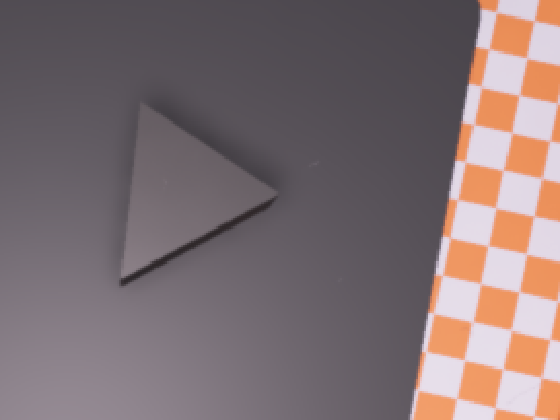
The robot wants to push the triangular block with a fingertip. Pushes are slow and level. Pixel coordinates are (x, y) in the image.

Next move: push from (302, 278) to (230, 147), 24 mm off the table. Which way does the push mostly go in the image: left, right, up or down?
up

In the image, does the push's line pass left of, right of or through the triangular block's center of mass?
Right of it

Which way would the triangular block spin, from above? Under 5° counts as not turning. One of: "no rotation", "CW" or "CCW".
CCW
